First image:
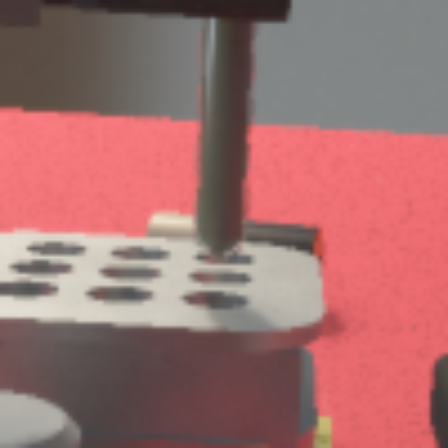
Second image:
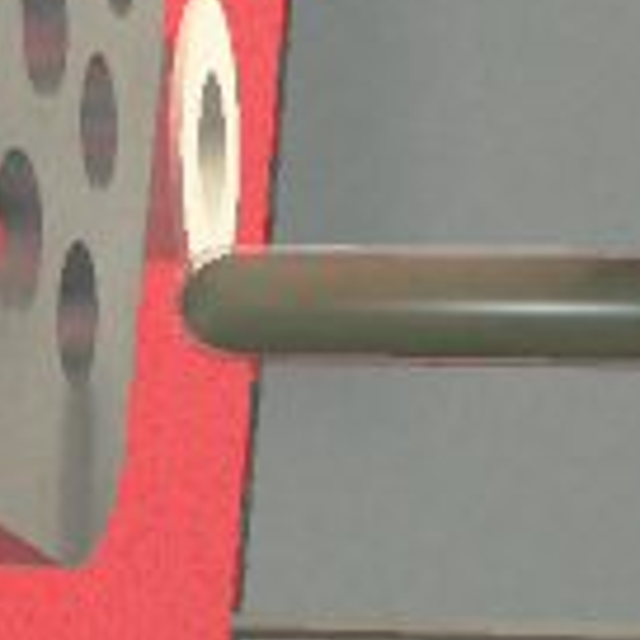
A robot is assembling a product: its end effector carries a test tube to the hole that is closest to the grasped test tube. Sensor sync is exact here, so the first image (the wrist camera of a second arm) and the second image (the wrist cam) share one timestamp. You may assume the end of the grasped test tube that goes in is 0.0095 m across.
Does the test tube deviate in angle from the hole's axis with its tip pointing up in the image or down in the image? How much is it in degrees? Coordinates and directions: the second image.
0.1° down
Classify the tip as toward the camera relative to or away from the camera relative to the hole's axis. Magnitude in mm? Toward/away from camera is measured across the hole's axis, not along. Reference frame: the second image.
0.5 mm away
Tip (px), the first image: (218, 256)
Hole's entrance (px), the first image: (215, 299)
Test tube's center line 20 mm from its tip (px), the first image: (223, 143)
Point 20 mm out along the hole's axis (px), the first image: (220, 187)
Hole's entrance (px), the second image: (78, 314)
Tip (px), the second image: (172, 303)
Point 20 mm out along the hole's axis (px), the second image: (327, 318)
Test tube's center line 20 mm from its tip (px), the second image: (422, 306)
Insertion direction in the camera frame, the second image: [-1.00, -0.01, 0.05]
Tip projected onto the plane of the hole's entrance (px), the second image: (80, 301)
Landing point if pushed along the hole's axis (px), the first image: (216, 298)
